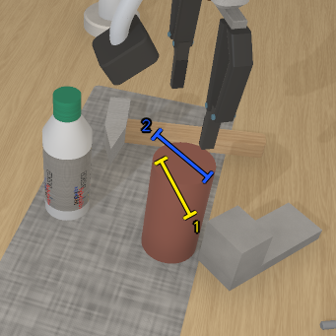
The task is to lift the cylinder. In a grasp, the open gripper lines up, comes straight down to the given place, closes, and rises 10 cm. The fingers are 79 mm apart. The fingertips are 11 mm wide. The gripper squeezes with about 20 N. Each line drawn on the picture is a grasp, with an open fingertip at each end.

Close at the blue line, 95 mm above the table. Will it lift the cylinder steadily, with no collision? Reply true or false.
false
